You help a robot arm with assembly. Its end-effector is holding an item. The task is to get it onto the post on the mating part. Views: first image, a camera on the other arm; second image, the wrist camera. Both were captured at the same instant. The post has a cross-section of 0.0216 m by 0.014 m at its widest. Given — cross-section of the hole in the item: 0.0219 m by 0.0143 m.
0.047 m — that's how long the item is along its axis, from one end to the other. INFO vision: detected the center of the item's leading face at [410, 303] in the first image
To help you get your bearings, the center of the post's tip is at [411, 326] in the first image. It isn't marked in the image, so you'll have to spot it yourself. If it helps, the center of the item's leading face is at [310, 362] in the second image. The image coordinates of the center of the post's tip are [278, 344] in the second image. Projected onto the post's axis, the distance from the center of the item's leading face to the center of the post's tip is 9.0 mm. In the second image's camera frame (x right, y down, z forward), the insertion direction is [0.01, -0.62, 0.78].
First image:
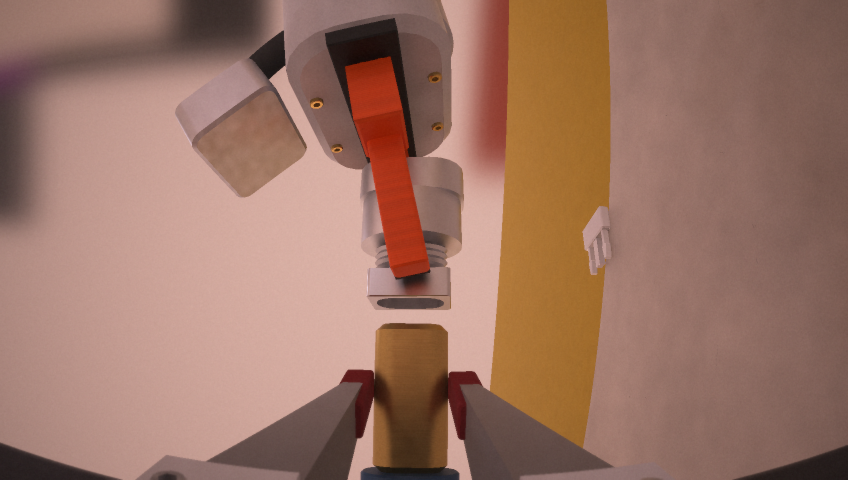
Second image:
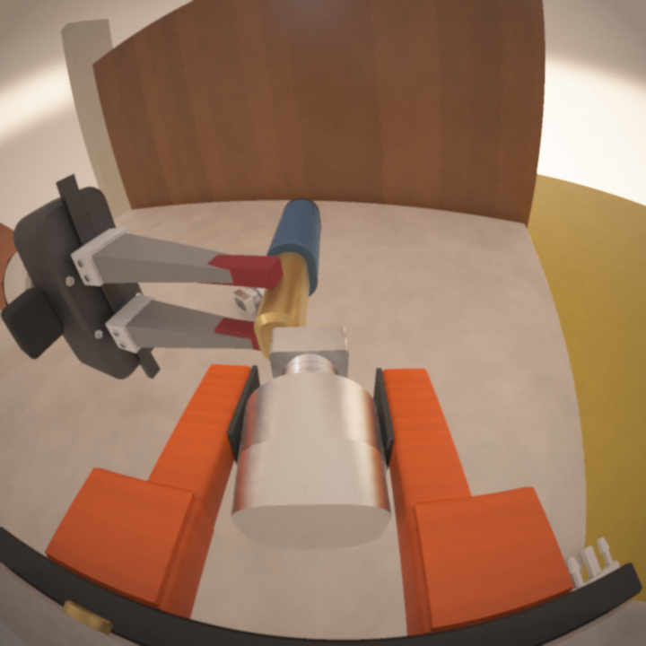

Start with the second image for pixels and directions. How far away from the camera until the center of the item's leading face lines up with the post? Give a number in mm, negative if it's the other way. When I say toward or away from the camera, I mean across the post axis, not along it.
3.1
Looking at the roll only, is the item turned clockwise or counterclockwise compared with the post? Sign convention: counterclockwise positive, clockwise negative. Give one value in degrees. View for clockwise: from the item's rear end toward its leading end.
-5
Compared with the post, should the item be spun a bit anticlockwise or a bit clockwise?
anticlockwise
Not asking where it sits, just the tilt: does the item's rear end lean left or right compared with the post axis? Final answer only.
right
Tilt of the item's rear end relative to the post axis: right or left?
right
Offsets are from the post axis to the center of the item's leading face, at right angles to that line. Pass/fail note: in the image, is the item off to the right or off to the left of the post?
Off to the right
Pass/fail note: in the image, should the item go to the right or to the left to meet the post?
To the left
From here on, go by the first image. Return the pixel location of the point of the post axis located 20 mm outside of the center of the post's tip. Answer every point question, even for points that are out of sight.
[412, 262]
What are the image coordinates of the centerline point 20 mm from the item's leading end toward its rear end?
[411, 246]
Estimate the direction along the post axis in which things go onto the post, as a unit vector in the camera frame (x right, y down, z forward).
[-0.01, 0.94, -0.33]
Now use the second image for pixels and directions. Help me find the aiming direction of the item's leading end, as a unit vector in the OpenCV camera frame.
[-0.03, -0.62, 0.78]
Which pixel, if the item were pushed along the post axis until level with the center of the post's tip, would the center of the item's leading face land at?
[312, 340]
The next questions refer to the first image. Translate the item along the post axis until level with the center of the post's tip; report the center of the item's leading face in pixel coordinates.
[410, 331]
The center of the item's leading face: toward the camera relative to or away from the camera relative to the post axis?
away
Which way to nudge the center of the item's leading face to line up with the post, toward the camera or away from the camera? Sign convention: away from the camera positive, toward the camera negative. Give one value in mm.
-10.4
